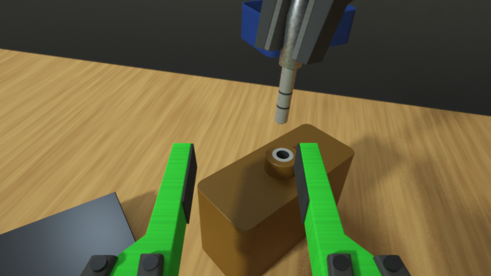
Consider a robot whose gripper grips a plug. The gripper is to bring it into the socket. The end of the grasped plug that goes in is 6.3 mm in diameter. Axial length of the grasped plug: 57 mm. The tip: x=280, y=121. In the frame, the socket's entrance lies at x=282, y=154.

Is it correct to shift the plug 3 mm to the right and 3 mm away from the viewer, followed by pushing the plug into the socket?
Yes. It's already straight, so go ahead.
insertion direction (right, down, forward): [-0.04, 0.79, 0.61]
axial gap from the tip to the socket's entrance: 23 mm
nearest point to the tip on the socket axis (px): x=288, y=119
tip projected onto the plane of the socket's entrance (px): x=275, y=157
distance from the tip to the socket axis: 5 mm
